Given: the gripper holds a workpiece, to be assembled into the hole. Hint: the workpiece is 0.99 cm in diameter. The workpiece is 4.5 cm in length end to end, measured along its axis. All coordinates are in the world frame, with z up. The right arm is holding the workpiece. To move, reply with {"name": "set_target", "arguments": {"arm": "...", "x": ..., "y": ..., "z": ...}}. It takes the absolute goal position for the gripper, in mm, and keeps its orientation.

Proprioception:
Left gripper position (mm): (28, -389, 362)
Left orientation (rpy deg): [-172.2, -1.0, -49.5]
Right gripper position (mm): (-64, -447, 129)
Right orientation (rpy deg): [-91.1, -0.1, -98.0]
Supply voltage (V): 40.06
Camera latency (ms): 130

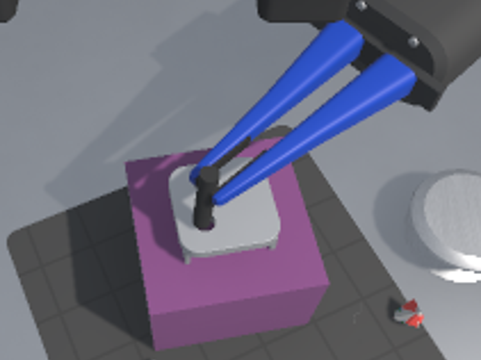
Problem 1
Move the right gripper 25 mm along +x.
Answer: {"name": "set_target", "arguments": {"arm": "right", "x": -39, "y": -447, "z": 129}}
